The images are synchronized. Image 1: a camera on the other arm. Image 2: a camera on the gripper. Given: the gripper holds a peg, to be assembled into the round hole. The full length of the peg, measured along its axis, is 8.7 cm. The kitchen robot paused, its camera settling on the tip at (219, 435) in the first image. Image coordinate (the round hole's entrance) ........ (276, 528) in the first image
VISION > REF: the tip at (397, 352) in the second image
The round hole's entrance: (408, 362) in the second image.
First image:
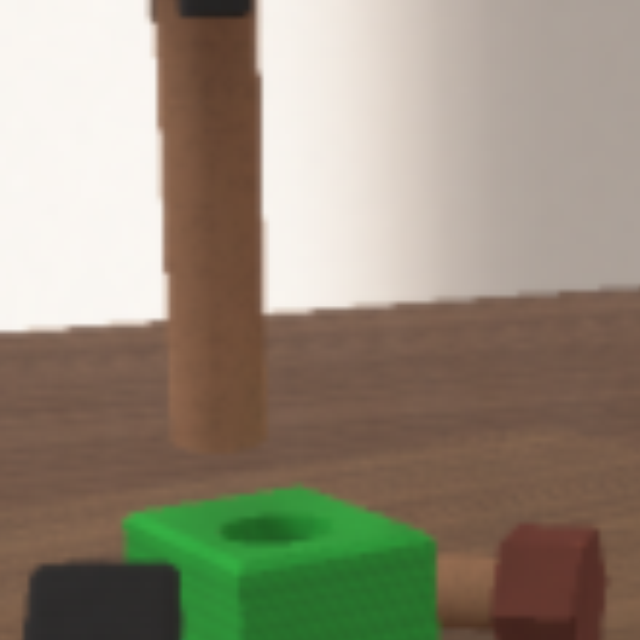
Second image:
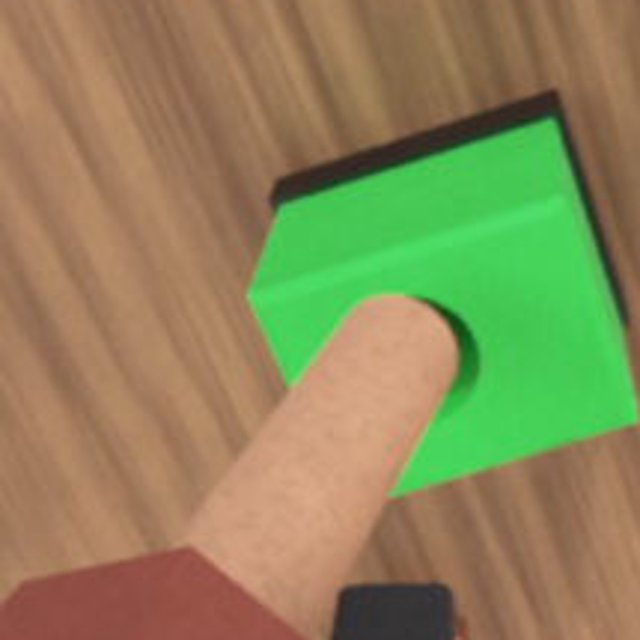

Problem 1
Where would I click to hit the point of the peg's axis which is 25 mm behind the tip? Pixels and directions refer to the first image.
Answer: (214, 278)
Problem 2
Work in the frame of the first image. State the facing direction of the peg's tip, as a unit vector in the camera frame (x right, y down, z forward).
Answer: [0.00, 0.92, 0.40]
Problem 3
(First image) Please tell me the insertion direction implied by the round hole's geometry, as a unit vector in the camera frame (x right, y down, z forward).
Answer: [0.04, 0.98, 0.21]
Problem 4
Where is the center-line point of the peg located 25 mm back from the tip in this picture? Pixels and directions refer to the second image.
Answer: (337, 445)
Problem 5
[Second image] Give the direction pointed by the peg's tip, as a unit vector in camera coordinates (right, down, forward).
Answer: [0.13, -0.48, 0.87]
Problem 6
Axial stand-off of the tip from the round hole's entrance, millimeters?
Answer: 16 mm
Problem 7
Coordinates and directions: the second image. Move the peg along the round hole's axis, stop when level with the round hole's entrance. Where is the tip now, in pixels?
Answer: (403, 304)
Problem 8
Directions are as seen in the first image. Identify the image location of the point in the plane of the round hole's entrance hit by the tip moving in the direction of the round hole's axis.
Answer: (224, 533)
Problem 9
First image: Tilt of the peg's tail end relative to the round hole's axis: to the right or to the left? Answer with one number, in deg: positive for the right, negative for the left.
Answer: 1
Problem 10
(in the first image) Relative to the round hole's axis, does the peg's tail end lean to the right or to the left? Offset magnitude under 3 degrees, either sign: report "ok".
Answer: ok
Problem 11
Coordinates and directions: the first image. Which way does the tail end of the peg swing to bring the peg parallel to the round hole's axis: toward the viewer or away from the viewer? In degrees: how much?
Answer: Away, 11 degrees
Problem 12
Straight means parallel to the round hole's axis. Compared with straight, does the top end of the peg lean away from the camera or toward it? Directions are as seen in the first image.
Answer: toward
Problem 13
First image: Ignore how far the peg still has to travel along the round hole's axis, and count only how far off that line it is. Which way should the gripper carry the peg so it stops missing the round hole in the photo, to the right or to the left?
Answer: It should carry it to the right.
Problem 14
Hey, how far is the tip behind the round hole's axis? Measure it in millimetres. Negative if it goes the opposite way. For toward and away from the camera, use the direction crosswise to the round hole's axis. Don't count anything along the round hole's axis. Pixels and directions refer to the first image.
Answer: -1
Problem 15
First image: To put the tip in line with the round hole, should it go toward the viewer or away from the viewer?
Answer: Away
